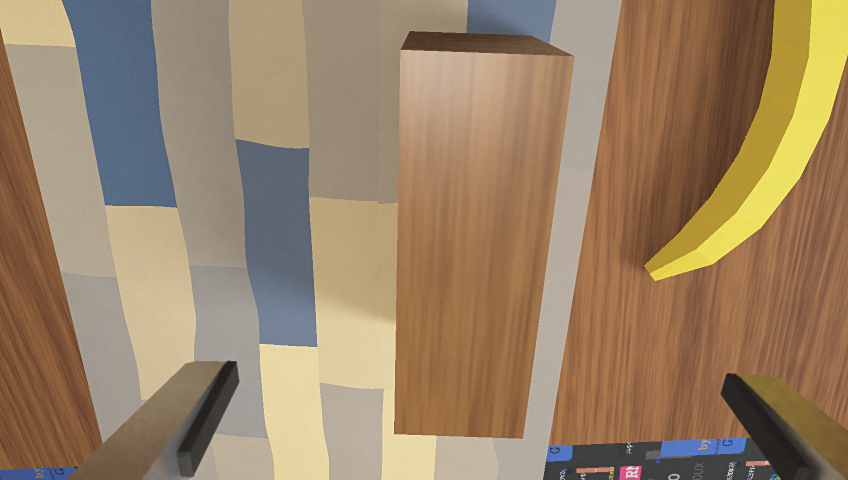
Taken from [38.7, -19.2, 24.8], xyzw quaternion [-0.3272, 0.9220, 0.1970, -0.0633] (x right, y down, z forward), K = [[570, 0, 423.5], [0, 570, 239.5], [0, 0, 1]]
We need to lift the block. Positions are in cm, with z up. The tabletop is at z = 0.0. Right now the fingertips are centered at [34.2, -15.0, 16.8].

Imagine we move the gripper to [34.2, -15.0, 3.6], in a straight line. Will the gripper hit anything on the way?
No

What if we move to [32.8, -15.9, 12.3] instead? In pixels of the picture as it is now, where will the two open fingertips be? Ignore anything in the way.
[362, 264] and [701, 272]

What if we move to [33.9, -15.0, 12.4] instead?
[306, 266] and [646, 274]
